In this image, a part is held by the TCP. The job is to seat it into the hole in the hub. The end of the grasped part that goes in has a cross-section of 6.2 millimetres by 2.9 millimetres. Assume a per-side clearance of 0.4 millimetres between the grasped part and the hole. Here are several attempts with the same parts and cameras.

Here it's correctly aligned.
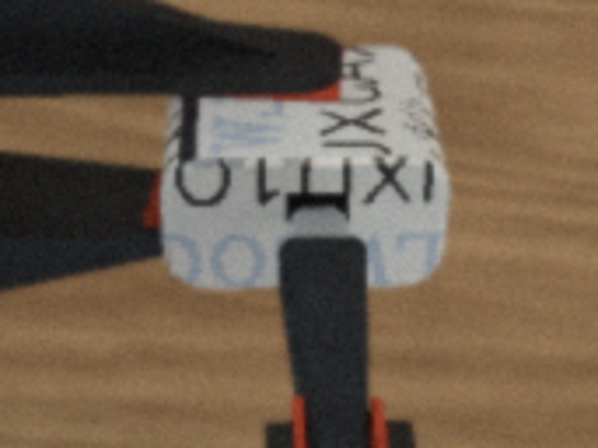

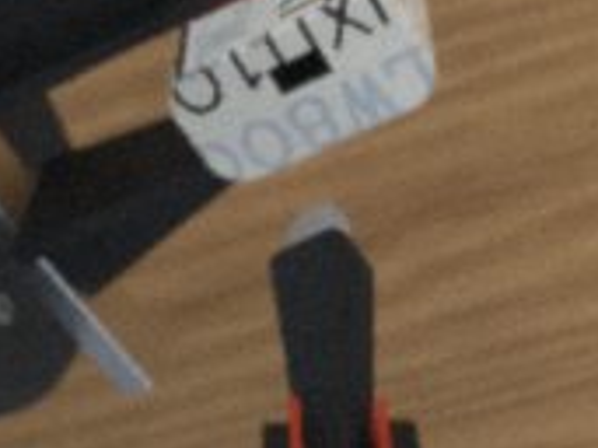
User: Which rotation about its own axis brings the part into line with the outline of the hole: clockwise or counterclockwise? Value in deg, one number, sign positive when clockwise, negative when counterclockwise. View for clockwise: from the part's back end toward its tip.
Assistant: +2

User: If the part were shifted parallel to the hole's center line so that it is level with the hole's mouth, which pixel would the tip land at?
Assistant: (315, 97)
